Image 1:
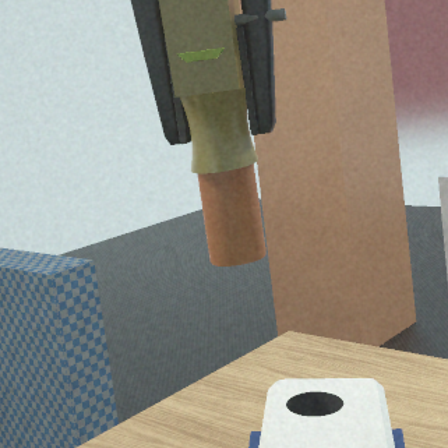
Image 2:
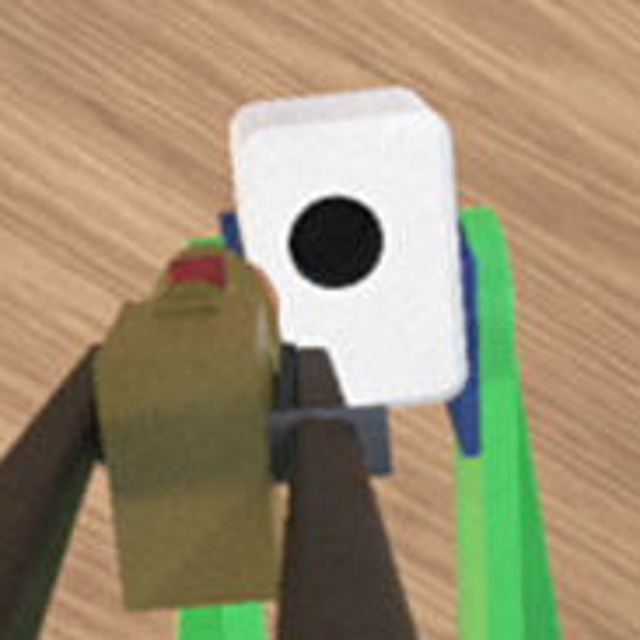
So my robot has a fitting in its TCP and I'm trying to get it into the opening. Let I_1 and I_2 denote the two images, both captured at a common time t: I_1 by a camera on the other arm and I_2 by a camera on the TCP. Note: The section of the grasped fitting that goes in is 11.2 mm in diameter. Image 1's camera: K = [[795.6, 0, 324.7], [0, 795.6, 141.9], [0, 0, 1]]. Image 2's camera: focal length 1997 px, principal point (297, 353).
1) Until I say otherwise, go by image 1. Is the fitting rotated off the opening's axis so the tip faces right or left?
Right
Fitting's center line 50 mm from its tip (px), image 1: (202, 7)

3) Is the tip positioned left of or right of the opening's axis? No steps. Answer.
Left

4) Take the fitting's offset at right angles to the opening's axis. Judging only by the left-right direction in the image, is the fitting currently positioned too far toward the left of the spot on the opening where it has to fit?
Yes

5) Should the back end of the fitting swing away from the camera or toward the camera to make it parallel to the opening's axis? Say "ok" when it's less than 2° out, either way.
ok
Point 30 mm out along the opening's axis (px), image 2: (369, 308)

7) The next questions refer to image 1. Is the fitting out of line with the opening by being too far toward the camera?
No

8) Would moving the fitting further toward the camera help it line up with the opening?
Yes
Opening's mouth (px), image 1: (314, 403)
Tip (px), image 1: (238, 259)
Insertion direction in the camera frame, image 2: [-0.10, -0.28, 0.95]
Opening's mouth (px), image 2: (336, 242)
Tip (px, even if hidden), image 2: (226, 306)
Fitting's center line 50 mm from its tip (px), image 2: (191, 469)
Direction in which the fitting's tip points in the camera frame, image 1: [0.13, 0.99, 0.09]
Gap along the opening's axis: 3.0 cm
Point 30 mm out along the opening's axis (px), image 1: (312, 257)
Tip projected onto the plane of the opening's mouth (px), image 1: (242, 400)
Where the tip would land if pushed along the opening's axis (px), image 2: (210, 241)
